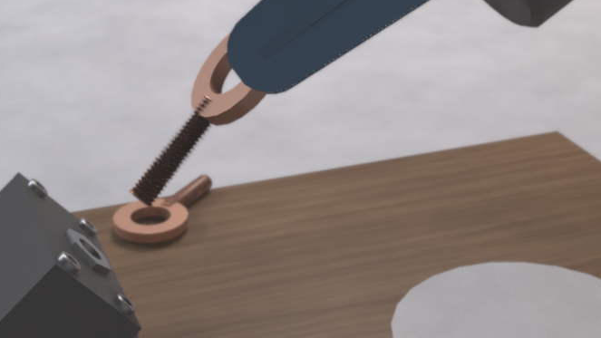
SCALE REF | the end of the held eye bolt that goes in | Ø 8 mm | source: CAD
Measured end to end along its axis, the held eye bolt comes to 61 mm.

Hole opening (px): (90, 249)
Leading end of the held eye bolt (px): (139, 199)
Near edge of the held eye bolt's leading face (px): (138, 200)
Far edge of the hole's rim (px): (92, 246)
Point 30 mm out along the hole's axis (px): (166, 170)
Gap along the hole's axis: 19.1 mm
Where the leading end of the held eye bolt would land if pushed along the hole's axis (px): (91, 248)
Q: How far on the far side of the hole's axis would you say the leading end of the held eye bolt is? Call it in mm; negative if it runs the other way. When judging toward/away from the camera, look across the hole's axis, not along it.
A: 1.5
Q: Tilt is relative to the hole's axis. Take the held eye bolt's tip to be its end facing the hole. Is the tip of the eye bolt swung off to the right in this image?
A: Yes.
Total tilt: 7°
